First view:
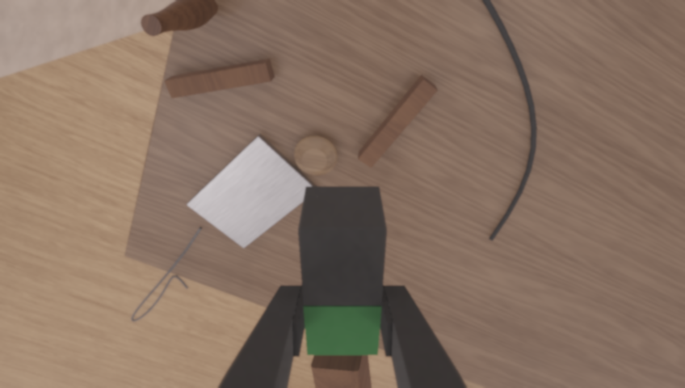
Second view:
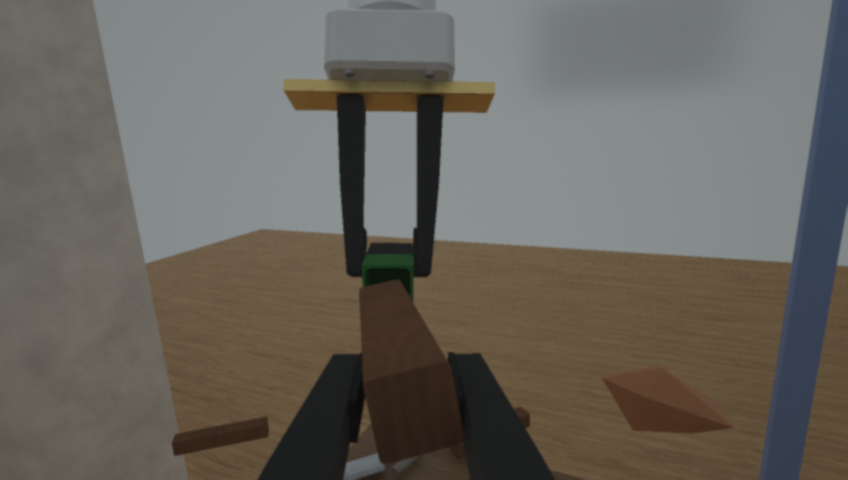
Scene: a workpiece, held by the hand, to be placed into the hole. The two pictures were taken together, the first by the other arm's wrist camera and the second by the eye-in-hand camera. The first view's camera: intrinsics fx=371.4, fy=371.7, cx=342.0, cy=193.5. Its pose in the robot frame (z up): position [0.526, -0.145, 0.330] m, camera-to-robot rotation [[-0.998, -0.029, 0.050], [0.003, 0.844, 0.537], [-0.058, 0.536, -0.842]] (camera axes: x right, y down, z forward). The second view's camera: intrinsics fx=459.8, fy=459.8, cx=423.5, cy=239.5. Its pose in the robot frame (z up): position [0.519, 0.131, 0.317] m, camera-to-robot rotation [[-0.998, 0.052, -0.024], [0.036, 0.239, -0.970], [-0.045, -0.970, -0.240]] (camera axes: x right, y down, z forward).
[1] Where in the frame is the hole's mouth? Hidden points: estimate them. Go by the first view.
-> [342, 326]
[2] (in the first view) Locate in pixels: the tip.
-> [339, 349]
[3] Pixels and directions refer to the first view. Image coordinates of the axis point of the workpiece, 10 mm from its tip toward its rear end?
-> [342, 371]
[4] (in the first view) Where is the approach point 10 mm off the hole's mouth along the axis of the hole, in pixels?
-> [342, 347]
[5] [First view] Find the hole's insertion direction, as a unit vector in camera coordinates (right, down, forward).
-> [0.00, -0.87, -0.50]
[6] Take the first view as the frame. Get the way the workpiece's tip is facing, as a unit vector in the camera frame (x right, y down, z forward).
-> [-0.11, -0.91, -0.39]
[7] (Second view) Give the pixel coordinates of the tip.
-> [383, 304]
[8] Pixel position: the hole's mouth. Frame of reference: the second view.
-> [388, 289]
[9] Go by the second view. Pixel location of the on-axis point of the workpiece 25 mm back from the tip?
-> [388, 320]
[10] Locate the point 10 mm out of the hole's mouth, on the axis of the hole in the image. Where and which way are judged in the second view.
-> [386, 297]
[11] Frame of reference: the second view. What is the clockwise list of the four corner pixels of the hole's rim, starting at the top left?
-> [365, 268], [410, 268], [410, 310], [366, 310]
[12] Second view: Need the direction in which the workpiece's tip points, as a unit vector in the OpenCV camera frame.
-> [-0.15, -0.08, 0.99]
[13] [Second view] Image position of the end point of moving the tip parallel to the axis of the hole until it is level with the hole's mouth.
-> [385, 293]
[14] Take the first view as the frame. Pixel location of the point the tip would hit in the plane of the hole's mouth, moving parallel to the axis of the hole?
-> [339, 322]
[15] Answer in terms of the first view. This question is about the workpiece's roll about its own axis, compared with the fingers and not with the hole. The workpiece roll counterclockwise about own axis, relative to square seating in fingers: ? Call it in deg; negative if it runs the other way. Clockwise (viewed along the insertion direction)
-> 12
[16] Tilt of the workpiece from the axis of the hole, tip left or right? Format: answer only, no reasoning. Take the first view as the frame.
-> left
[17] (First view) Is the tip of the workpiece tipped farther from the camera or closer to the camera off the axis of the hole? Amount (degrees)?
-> 7° farther
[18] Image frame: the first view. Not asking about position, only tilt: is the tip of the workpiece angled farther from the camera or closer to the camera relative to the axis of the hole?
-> farther
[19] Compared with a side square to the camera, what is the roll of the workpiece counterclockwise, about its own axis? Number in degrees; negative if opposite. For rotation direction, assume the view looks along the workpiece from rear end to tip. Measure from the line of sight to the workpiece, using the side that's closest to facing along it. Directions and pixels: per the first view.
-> 19
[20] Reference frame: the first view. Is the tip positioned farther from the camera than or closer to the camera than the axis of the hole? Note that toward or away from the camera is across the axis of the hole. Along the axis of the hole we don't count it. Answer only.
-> farther
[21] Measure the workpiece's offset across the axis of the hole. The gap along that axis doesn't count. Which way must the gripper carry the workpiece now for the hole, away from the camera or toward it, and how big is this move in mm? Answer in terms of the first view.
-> Toward the camera, 2 mm.
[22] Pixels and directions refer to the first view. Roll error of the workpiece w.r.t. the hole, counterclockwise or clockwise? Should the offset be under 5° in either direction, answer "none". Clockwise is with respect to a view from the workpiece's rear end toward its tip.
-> counterclockwise
